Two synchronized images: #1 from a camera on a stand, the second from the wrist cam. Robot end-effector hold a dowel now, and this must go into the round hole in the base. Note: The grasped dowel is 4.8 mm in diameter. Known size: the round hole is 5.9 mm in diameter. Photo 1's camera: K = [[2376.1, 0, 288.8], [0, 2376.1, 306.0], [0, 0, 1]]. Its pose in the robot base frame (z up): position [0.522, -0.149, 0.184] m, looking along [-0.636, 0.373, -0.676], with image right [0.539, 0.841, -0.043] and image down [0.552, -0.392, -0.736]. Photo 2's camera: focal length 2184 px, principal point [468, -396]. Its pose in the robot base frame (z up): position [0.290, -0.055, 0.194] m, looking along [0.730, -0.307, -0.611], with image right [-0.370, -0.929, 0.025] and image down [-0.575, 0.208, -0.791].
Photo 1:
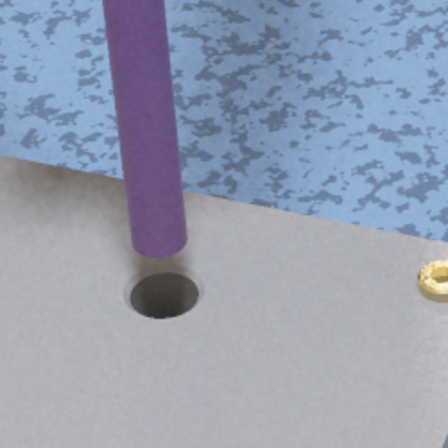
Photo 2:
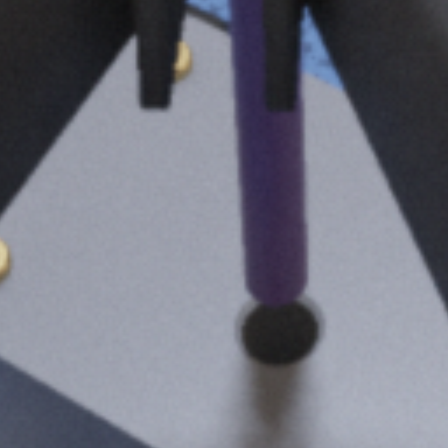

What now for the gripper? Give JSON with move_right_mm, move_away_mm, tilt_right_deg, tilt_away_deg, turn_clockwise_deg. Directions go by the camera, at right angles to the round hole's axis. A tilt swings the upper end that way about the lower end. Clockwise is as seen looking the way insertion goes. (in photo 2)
{"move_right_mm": 0.1, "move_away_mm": -0.2, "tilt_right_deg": 0, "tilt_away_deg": 0, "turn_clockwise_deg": 0}

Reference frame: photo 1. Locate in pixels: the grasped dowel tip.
[159, 239]

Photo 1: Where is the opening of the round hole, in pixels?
[163, 291]

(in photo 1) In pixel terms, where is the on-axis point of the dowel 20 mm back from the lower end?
[138, 46]

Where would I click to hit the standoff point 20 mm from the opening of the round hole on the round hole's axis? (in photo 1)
[144, 106]

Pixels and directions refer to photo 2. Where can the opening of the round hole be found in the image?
[279, 327]

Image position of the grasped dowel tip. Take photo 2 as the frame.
[276, 278]

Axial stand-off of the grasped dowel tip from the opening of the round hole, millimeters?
6.0 mm

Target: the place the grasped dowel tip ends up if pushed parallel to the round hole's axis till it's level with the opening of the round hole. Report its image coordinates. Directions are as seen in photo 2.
[278, 325]

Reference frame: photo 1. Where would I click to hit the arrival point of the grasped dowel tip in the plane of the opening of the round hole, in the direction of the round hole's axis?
[165, 292]
